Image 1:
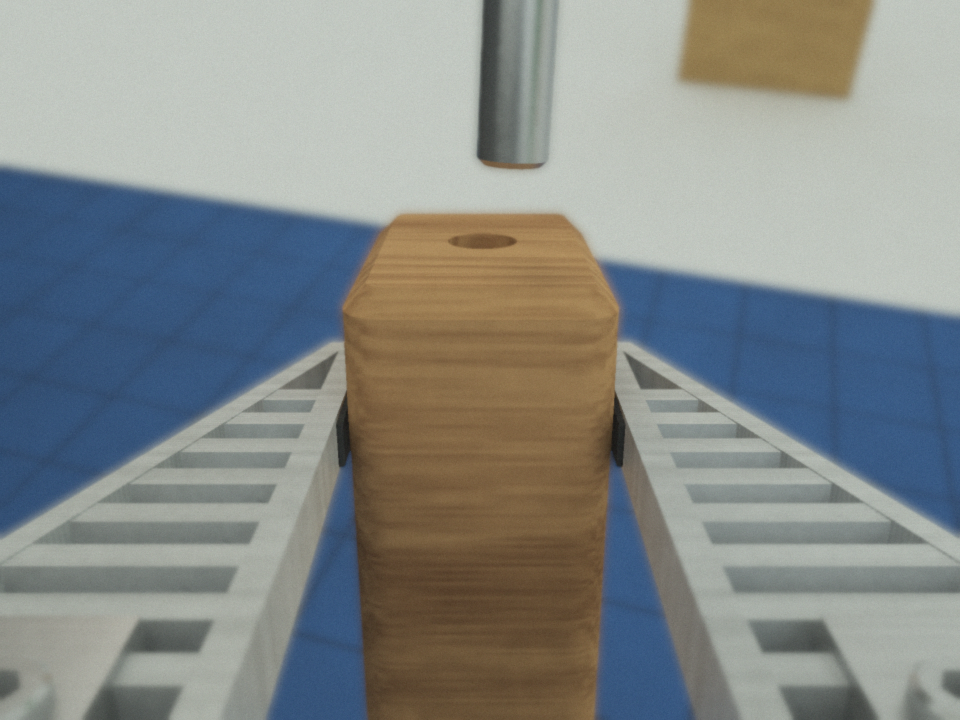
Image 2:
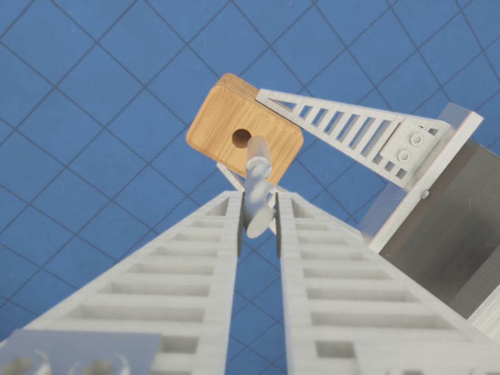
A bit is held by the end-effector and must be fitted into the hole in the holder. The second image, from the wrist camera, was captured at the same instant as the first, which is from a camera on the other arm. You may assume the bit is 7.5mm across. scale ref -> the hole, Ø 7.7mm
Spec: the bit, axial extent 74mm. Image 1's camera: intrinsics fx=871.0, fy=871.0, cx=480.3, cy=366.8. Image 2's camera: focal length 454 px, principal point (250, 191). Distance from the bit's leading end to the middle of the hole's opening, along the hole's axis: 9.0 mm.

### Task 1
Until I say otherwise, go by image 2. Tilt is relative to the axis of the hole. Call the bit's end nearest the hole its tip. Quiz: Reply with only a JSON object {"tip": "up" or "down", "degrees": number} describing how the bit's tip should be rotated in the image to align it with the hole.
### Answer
{"tip": "up", "degrees": 2}
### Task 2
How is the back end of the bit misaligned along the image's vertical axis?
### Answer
Tilted up
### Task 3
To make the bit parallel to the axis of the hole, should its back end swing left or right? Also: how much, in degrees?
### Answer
left, 1 degree
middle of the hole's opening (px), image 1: (482, 241)
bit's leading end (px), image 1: (512, 165)
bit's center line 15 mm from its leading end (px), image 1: (520, 5)
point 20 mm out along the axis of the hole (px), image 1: (482, 49)
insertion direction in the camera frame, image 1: [0.00, 0.93, 0.36]
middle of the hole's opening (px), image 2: (241, 138)
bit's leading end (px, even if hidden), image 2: (257, 145)
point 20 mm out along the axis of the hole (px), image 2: (238, 152)
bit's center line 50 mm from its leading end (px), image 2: (259, 187)
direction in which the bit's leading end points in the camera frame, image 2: [0.01, -0.31, 0.95]
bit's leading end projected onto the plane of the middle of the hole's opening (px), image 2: (258, 139)
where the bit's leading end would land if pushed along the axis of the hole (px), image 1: (511, 252)
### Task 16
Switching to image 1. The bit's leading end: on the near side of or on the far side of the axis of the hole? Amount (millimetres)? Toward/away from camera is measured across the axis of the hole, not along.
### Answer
near side, 5.3 mm
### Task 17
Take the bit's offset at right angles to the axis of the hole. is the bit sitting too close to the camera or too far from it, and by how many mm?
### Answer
too close to the camera, 5.3 mm
